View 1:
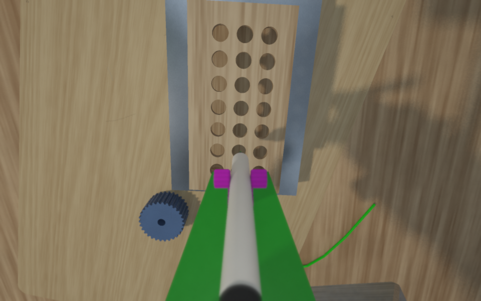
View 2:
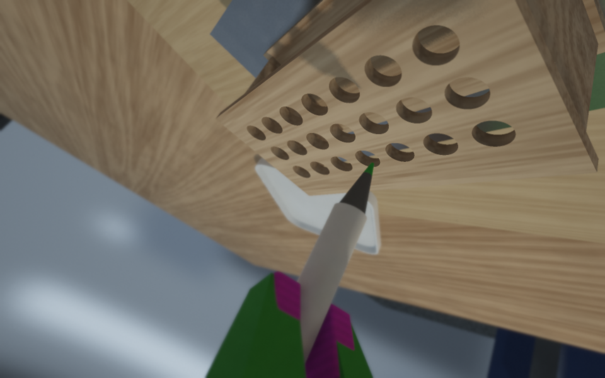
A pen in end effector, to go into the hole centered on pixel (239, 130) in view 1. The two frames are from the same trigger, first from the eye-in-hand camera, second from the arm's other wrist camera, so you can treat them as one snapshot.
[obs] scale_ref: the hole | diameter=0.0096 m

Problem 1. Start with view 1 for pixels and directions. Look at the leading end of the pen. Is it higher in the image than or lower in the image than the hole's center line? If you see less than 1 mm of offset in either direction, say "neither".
lower

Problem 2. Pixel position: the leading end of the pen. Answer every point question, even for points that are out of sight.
[240, 151]

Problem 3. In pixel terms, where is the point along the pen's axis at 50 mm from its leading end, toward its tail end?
[240, 190]

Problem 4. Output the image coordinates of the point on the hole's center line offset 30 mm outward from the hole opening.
[239, 143]

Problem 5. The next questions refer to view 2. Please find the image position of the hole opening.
[373, 123]

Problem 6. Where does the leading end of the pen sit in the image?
[372, 163]

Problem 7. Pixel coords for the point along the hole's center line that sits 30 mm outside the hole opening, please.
[334, 205]

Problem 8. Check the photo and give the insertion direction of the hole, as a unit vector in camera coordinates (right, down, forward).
[0.44, -0.82, 0.37]

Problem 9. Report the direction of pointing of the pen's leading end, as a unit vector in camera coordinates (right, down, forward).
[0.44, -0.82, 0.37]

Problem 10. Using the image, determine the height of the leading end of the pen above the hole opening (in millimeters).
17.7 mm

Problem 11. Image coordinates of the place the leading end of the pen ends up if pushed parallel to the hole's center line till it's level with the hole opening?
[395, 114]

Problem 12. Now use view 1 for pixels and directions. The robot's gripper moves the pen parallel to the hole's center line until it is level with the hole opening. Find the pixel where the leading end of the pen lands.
[240, 143]
